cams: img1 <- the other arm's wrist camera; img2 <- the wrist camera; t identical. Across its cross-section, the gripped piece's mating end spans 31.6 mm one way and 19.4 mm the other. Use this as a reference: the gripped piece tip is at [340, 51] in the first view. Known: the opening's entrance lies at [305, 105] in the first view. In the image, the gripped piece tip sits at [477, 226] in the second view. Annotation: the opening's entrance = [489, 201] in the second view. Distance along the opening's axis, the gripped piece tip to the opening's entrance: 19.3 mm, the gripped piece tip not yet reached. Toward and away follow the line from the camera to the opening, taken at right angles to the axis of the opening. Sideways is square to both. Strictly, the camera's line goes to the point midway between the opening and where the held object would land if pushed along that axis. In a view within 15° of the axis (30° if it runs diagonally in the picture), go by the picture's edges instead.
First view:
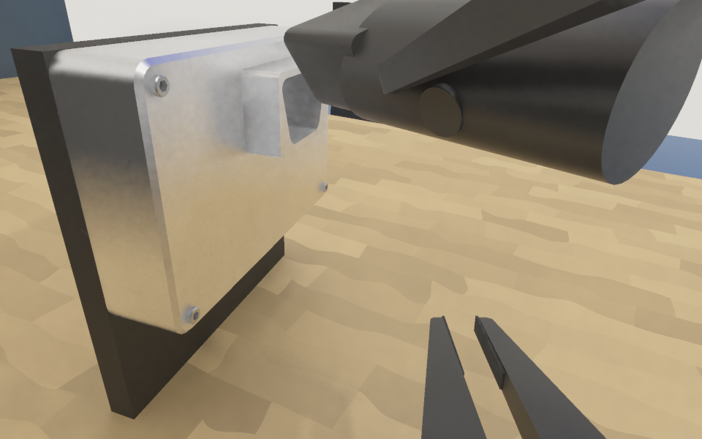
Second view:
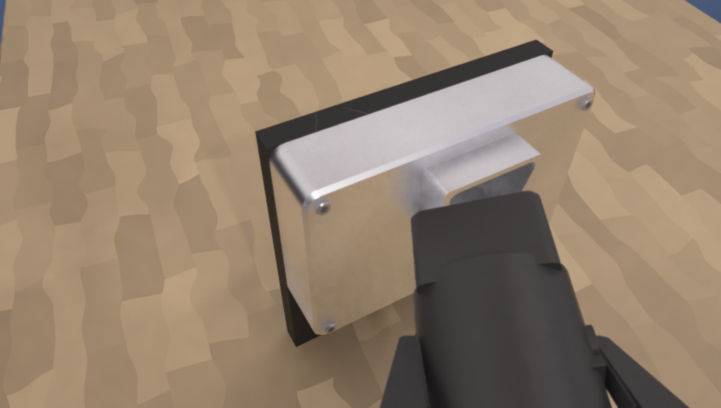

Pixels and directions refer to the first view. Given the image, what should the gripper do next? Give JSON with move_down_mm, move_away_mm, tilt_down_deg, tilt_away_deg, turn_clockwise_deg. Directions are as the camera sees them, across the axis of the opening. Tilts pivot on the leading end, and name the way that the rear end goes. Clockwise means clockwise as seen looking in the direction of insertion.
{"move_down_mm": 15.1, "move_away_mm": 26.5, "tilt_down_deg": -3, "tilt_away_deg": 29, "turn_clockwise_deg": 15}
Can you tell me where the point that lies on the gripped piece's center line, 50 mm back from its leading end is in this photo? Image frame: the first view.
[532, 75]
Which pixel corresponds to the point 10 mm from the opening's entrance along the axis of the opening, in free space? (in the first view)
[335, 108]
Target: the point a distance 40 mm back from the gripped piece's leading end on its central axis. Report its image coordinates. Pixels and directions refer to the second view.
[504, 366]
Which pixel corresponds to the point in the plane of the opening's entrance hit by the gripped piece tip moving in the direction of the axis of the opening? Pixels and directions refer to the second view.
[434, 180]
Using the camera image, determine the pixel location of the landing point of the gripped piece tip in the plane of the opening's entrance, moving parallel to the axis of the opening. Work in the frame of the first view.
[269, 45]
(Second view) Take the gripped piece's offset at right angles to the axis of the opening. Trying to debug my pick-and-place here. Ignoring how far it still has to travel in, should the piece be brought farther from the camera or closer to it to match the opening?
Farther
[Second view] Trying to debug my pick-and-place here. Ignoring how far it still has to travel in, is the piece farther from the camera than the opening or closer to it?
Closer
